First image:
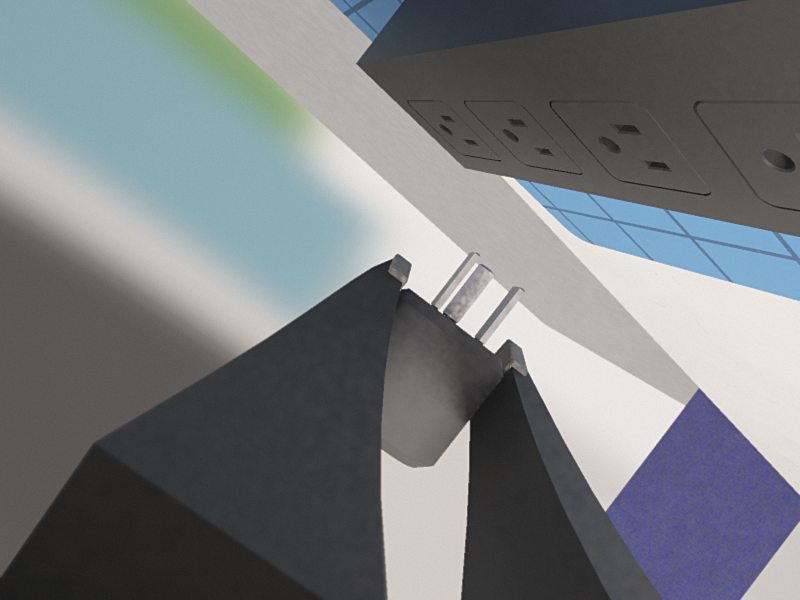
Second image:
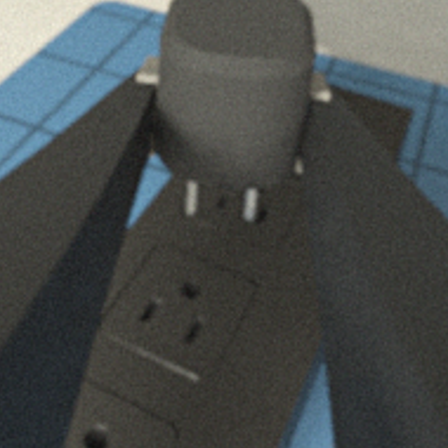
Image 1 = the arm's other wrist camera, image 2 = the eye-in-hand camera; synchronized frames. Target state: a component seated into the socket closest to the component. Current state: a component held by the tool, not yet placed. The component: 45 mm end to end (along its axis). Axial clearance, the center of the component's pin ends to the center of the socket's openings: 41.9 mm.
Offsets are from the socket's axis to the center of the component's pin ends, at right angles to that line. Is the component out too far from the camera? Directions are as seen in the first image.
No
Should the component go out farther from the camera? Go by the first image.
Yes
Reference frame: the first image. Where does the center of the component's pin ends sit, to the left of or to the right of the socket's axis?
Left
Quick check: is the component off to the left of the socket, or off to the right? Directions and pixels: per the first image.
It's off to the left.
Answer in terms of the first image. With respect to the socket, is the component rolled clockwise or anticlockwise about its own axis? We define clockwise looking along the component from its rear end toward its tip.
Anticlockwise
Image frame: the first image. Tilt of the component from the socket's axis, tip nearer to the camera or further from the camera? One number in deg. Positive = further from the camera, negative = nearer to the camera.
-2
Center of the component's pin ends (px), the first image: (493, 269)
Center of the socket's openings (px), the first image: (625, 146)
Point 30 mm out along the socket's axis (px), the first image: (548, 248)
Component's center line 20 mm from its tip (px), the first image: (440, 338)
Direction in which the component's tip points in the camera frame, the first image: [0.61, -0.79, -0.03]
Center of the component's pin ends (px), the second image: (221, 192)
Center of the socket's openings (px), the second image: (180, 305)
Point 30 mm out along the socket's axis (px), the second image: (186, 223)
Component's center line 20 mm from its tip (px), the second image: (229, 120)
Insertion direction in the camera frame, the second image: [-0.05, 0.83, 0.56]
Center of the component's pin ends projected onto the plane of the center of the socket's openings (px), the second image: (209, 311)
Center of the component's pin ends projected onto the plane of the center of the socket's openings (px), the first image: (602, 125)
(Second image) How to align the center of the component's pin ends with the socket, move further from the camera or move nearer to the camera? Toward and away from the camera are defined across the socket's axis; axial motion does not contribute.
Further
